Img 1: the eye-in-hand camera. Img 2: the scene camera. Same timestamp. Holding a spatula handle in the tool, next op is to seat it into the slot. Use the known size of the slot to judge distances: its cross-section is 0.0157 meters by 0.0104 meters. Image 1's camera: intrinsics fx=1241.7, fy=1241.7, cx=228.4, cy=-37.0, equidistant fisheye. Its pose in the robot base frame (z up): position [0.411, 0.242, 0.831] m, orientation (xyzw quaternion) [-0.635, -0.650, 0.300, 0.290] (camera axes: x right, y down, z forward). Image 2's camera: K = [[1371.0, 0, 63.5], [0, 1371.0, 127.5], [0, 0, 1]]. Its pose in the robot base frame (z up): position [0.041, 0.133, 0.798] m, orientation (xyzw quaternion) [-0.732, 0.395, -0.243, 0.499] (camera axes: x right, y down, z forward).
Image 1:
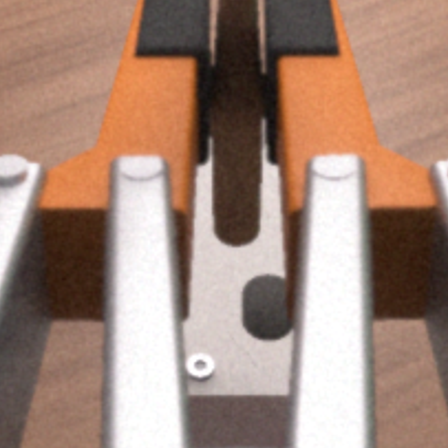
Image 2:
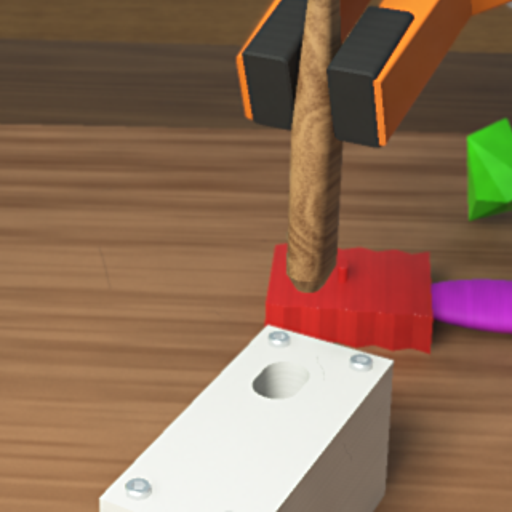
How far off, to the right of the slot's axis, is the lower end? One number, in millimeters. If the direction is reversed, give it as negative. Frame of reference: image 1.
-6.2
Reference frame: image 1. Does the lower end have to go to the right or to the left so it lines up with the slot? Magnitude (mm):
right, 6.2 mm
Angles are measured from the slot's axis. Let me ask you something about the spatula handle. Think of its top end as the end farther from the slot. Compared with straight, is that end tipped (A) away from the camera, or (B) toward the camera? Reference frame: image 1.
B
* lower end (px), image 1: [236, 228]
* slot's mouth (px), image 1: [268, 307]
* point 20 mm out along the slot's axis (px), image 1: [270, 246]
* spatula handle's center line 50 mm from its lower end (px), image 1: [237, 31]
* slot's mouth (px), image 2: [280, 380]
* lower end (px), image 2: [310, 284]
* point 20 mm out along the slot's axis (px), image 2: [283, 300]
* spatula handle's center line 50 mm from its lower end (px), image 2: [321, 59]
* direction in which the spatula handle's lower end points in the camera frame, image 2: [0.02, 0.93, 0.36]
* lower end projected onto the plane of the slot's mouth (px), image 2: [306, 387]
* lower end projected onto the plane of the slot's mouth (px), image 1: [236, 307]
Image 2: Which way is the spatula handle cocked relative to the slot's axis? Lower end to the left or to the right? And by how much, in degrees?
left, 1 deg
